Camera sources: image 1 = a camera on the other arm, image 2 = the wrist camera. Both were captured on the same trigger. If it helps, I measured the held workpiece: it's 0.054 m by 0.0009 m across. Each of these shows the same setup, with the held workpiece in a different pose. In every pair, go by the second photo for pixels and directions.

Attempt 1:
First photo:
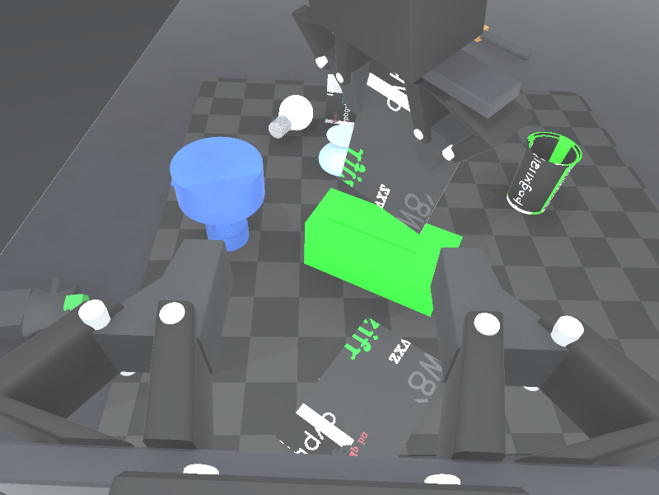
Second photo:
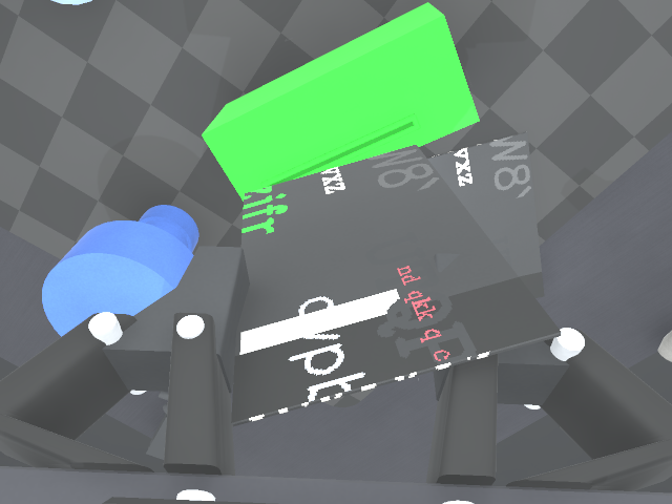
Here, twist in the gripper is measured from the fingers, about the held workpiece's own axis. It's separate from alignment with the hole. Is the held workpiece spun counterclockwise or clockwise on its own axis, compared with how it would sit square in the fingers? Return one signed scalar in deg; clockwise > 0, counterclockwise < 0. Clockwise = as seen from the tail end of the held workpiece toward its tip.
-15
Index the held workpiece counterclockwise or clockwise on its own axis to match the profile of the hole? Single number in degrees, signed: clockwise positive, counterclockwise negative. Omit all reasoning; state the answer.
-12
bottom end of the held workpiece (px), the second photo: (330,170)
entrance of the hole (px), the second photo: (337,157)
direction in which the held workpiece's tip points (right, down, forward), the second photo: [-0.13, -0.52, 0.84]

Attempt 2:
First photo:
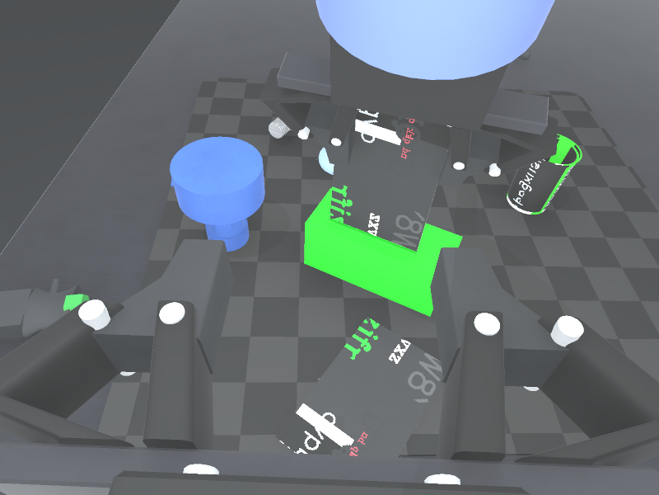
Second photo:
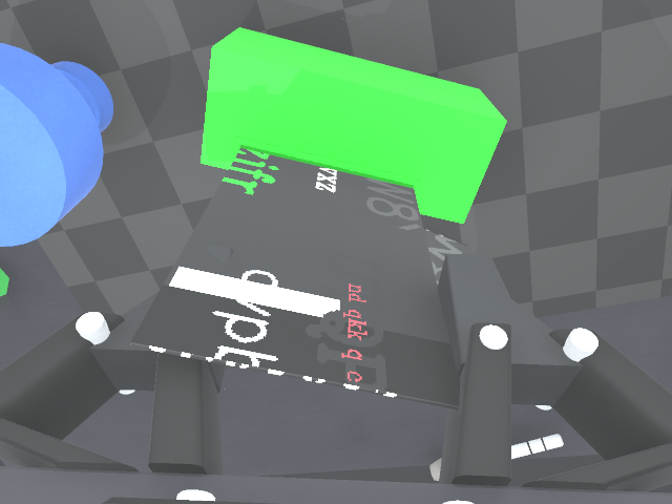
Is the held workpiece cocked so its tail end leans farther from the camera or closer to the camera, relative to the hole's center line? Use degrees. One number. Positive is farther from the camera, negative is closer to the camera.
0
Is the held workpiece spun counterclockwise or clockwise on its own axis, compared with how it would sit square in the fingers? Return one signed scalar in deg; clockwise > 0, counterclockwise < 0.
12
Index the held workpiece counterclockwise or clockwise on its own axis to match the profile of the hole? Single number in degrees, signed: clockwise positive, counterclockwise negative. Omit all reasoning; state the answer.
0
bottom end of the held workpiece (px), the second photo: (328,169)
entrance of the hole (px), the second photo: (328,168)
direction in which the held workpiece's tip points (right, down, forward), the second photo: [0.03, -0.52, 0.85]
